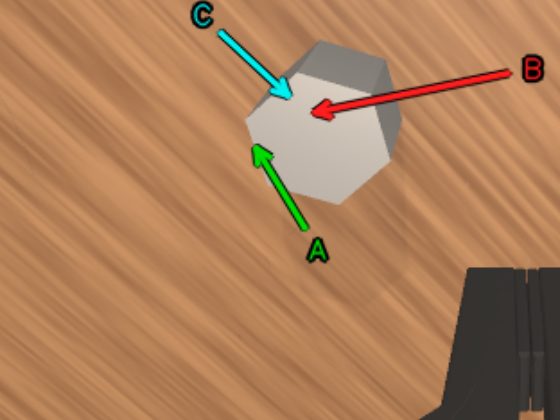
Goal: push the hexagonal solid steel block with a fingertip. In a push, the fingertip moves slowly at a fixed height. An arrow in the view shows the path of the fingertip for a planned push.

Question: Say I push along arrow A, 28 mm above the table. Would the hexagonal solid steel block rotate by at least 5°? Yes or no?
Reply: Yes

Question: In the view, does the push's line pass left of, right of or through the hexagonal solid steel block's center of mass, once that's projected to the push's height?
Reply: Left of it

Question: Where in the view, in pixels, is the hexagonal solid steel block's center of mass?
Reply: (329, 119)

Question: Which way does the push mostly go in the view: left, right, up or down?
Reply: up

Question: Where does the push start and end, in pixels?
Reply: From (304, 228) to (256, 148)
